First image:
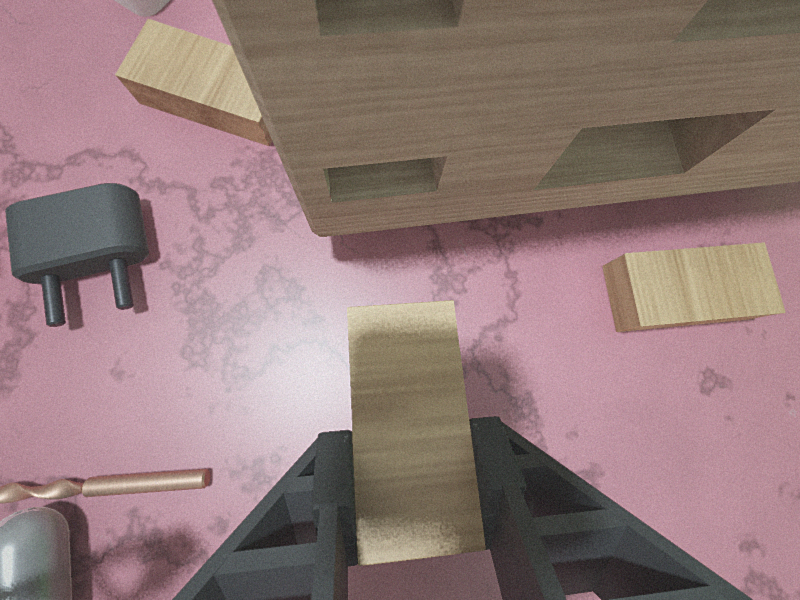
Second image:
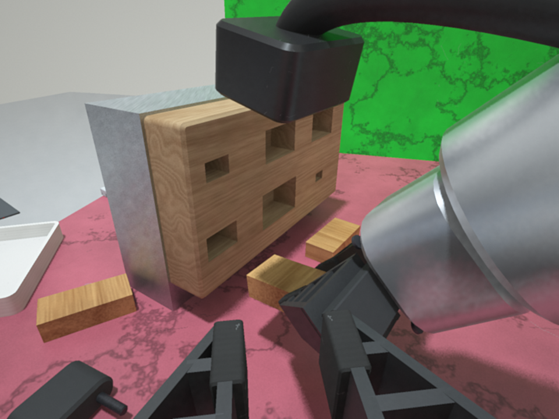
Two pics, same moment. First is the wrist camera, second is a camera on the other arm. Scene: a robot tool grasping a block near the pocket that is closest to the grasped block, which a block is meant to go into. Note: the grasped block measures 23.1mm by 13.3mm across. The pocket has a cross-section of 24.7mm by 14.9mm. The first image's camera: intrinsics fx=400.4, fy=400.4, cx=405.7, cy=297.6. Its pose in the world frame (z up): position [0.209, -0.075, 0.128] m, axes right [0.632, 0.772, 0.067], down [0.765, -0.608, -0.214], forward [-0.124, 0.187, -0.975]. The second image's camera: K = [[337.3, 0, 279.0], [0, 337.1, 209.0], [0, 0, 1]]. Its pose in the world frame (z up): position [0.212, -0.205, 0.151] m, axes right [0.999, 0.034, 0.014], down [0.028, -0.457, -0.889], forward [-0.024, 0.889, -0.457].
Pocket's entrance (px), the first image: (385, 181)
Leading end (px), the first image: (399, 311)
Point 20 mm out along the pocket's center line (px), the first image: (399, 269)
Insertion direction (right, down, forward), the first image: [-0.15, -0.97, 0.20]
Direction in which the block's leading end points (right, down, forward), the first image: [-0.09, -0.95, 0.30]
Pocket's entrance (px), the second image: (223, 240)
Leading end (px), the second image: (261, 274)
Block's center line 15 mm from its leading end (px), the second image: (284, 283)
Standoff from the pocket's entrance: 26.6 mm
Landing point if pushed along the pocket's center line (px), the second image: (223, 258)
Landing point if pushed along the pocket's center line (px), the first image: (383, 205)
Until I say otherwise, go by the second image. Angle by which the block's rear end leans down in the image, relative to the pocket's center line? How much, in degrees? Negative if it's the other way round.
-1
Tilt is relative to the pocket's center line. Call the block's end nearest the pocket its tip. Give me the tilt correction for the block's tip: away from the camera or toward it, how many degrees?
Toward the camera, 7°
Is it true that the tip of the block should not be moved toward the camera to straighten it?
No
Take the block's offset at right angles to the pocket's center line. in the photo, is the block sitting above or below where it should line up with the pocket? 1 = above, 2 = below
2
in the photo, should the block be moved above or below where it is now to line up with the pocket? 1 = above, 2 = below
1
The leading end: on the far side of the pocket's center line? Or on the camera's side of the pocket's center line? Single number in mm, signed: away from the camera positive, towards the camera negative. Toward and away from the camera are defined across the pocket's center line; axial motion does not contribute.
7.9
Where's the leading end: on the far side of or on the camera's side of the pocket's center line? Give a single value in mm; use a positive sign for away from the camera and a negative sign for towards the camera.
7.9
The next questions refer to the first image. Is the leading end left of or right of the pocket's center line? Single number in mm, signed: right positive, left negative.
-1.3
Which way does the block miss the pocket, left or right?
left
